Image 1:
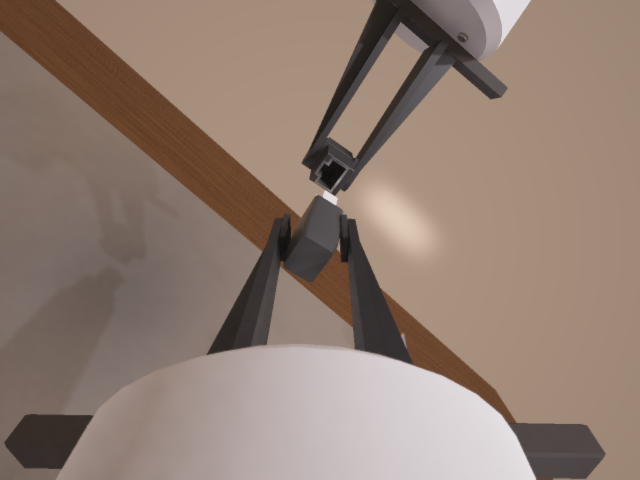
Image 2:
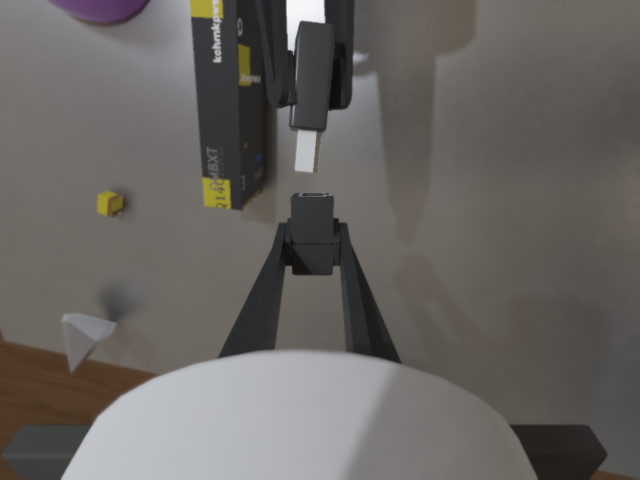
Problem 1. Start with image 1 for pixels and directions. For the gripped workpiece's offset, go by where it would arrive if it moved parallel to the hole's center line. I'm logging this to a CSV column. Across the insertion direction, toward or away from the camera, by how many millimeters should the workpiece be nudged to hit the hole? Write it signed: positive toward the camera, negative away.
10.8

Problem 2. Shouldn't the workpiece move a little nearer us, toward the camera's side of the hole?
Yes

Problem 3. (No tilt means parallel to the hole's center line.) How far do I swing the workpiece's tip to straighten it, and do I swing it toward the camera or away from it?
3°, toward the camera

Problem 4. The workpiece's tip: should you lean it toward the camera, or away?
toward

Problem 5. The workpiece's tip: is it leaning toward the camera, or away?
away

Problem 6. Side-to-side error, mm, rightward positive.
-2.4 mm

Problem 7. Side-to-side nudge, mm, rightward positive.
2.4 mm

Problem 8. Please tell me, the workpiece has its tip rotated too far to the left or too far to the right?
Too far to the right.
